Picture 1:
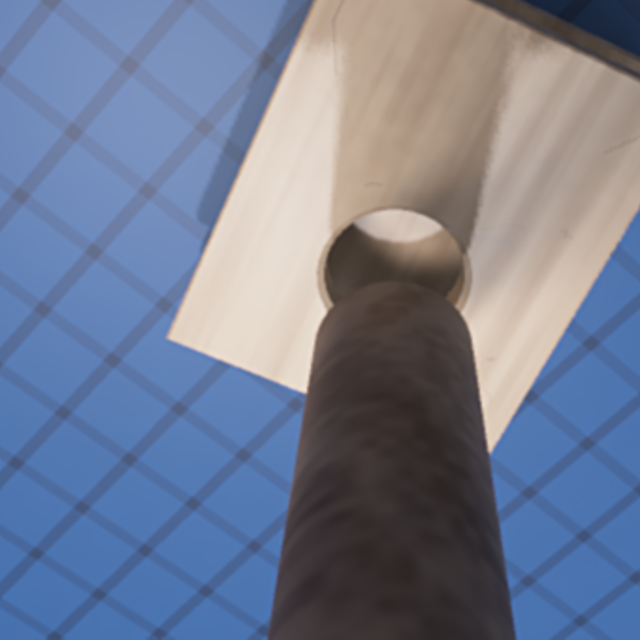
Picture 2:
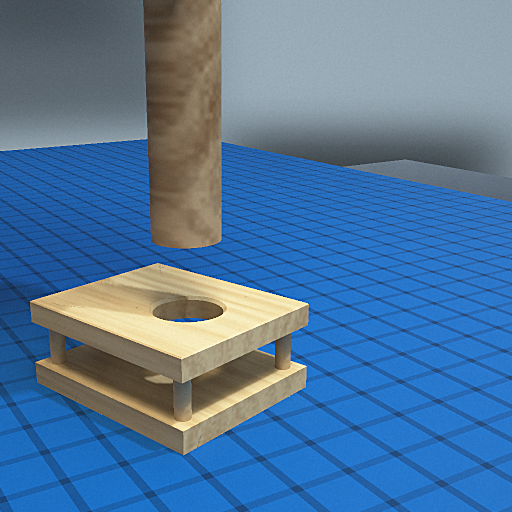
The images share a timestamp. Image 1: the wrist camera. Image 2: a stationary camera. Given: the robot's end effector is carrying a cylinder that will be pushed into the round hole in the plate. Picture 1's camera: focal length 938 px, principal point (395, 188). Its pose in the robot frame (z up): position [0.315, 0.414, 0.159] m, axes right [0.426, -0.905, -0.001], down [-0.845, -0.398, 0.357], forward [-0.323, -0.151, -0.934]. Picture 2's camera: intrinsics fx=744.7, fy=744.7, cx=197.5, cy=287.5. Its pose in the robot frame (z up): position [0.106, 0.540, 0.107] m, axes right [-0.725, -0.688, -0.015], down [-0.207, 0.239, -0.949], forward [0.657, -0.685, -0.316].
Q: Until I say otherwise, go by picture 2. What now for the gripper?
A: It's lined up and straight, so push it straight in.
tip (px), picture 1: (393, 352)
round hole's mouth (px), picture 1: (394, 278)
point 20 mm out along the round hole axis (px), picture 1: (394, 345)
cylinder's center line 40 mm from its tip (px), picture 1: (392, 580)
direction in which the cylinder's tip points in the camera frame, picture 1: [0.00, -0.36, 0.93]
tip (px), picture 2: (186, 238)
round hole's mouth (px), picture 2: (187, 308)
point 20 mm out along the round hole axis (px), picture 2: (186, 245)
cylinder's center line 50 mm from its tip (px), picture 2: (183, 64)
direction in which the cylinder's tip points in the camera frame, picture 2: [0.01, 0.95, 0.32]
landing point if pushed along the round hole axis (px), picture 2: (187, 308)
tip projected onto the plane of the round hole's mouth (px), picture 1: (393, 278)
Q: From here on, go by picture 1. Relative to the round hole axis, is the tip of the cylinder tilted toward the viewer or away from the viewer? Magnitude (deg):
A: 0°
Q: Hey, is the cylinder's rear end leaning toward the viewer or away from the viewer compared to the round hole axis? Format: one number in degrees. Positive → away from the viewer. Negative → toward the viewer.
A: 0
